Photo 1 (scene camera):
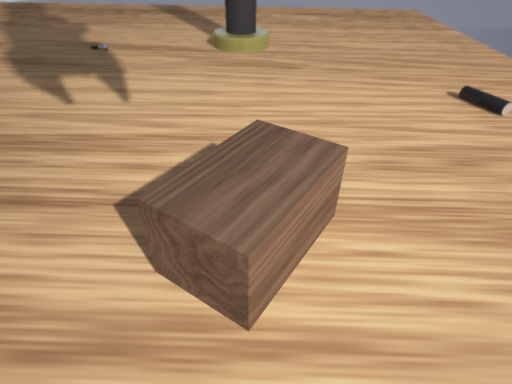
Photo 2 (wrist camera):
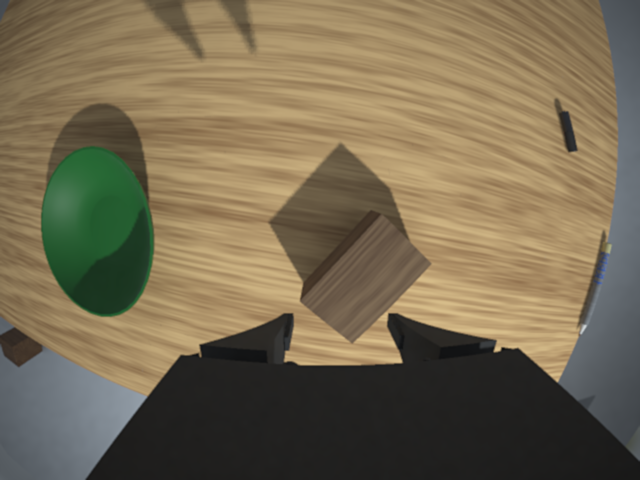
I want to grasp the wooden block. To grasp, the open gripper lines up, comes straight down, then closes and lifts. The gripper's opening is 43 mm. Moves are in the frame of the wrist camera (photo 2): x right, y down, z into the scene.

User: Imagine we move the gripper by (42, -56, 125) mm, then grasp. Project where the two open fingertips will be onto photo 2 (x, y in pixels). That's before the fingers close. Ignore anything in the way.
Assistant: (353, 217) and (400, 218)

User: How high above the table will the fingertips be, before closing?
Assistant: 15 mm

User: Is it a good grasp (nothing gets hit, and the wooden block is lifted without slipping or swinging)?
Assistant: No

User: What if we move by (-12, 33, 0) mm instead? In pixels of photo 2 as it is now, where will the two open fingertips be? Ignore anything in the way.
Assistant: (270, 382) and (358, 383)

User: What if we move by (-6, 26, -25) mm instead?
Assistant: (276, 396) and (383, 395)
